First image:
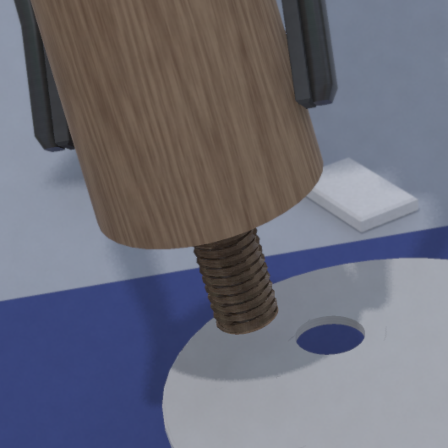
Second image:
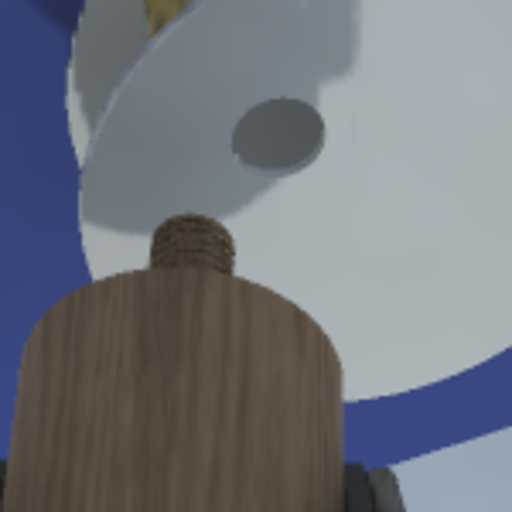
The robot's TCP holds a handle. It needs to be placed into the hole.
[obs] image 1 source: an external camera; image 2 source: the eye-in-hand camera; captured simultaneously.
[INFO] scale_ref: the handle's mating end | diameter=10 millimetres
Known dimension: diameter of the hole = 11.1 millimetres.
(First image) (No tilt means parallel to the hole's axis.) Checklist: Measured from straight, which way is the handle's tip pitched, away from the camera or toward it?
The tip is pitched 2° toward the camera.

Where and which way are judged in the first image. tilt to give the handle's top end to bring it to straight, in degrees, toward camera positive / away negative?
+2°

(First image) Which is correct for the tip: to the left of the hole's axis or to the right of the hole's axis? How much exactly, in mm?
left, 12.3 mm

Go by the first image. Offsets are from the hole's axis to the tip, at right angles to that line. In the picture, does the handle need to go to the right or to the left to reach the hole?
It needs to go to the right.

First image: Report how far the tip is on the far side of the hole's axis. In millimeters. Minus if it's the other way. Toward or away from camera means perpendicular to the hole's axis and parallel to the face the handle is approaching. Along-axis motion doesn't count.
-5.6

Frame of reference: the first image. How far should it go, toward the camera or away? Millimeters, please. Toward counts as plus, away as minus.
-5.6 mm

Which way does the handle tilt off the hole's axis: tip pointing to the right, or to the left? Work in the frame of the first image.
right

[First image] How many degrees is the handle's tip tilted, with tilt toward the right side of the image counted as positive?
9°
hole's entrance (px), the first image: (330, 335)
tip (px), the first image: (248, 317)
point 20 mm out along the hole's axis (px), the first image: (322, 223)
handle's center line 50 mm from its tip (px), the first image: (157, 13)
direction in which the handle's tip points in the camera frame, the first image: [0.23, 0.86, 0.46]
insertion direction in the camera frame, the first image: [0.06, 0.87, 0.49]
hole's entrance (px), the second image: (279, 139)
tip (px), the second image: (193, 244)
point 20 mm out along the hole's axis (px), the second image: (309, 255)
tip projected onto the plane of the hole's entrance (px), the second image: (184, 199)
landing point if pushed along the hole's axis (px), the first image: (252, 361)

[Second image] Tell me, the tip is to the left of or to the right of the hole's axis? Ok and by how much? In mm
left, 12.3 mm

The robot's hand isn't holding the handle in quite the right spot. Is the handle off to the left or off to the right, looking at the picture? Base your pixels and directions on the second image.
It's off to the left.
